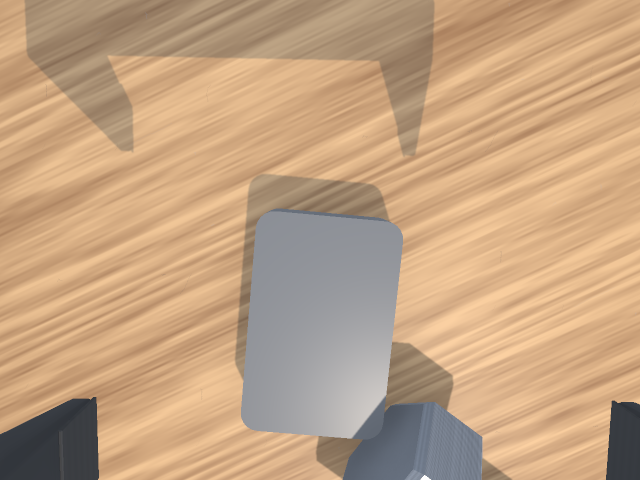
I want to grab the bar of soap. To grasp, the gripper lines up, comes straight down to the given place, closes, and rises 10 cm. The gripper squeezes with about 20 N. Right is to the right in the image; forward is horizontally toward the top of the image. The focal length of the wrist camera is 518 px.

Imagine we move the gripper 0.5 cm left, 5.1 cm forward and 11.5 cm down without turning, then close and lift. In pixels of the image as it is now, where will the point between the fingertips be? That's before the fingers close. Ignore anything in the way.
(321, 189)

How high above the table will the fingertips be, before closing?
1.5 cm

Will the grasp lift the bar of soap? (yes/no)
no

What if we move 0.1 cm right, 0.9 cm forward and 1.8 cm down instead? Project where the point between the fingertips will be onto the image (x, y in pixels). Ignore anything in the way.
(351, 368)

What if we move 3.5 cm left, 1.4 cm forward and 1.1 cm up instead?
(171, 397)

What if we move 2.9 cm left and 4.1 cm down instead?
(242, 371)

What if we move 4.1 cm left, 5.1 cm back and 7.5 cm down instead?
(222, 474)

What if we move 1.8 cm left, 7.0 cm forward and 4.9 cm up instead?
(225, 10)

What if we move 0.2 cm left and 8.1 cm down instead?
(330, 331)

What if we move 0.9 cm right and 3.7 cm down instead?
(377, 375)
